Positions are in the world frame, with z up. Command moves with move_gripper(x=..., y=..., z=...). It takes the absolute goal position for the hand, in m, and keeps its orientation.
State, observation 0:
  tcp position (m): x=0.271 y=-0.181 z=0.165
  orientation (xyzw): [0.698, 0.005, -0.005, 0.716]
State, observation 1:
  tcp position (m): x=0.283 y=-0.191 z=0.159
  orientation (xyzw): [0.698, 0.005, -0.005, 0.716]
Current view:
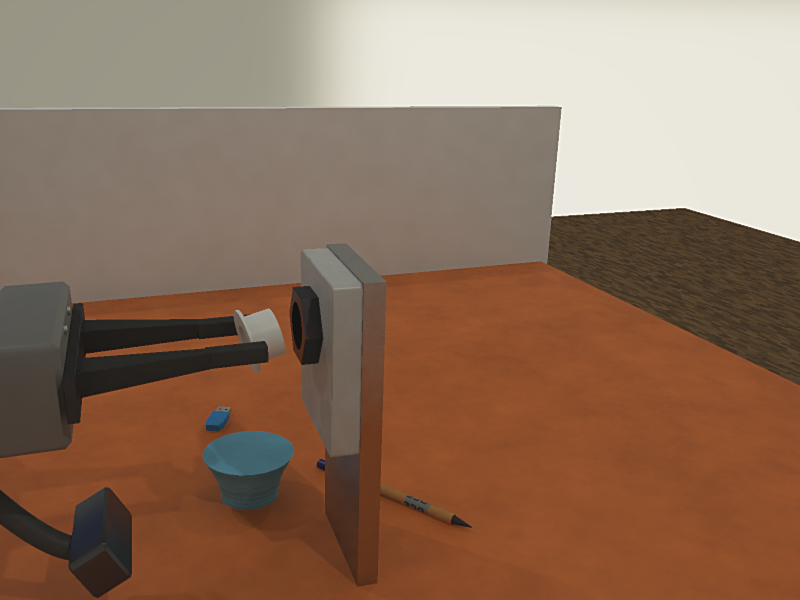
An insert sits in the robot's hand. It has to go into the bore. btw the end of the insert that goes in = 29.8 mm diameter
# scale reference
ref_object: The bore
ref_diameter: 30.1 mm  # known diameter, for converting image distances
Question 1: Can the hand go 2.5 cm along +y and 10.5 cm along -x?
move_gripper(x=0.178, y=-0.166, z=0.159)

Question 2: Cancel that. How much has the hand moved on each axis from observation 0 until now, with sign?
x=0.012 y=-0.010 z=-0.006
